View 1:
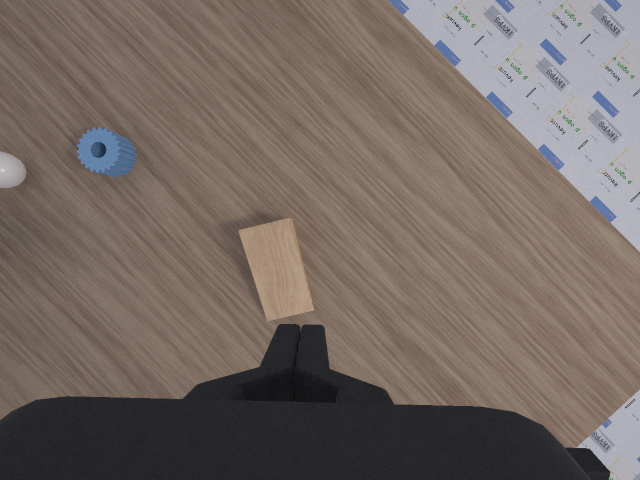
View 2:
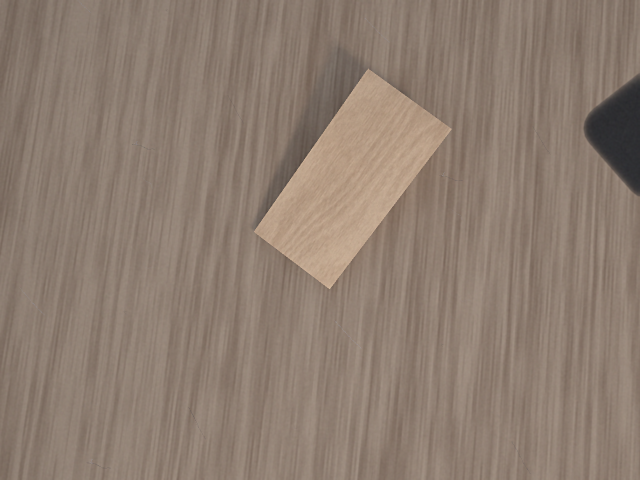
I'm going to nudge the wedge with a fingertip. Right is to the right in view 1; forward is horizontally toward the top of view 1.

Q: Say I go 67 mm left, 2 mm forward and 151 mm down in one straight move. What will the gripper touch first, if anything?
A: Nothing
